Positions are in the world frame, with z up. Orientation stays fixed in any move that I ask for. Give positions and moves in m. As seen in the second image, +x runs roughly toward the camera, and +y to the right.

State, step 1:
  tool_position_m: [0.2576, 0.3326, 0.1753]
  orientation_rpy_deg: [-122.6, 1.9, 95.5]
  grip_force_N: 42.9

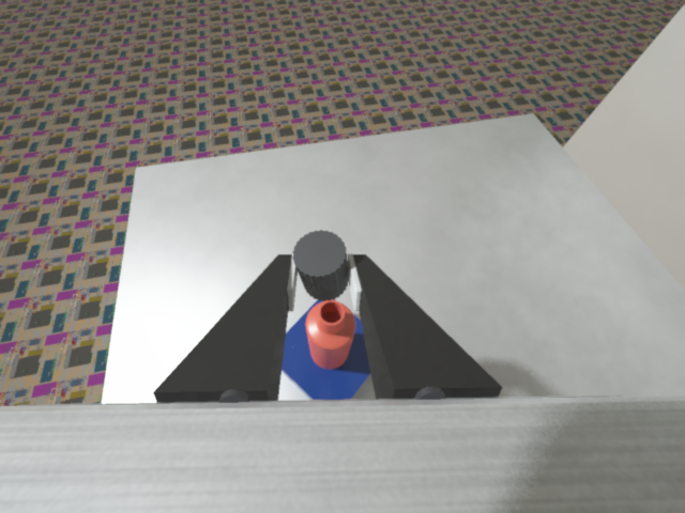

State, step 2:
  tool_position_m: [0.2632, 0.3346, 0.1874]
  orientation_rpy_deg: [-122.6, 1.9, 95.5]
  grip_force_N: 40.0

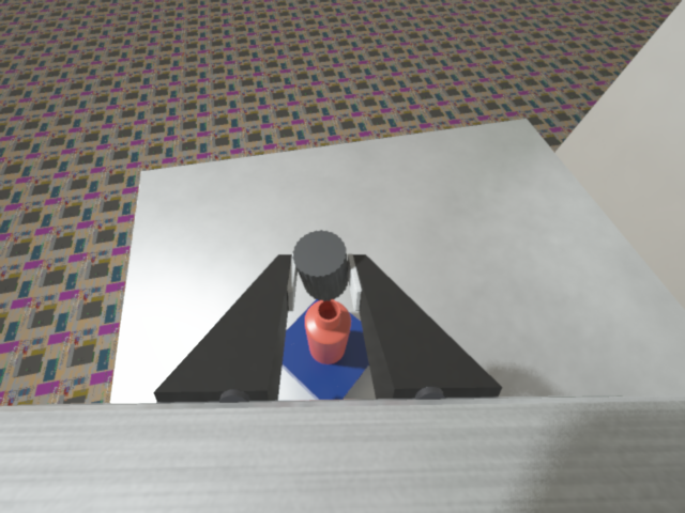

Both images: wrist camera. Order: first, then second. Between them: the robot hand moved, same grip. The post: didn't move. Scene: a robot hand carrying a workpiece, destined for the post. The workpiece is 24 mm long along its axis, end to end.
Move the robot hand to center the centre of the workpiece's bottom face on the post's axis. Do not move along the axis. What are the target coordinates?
[0.2625, 0.3360, 0.1874]

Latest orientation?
[-122.6, 1.9, 95.5]
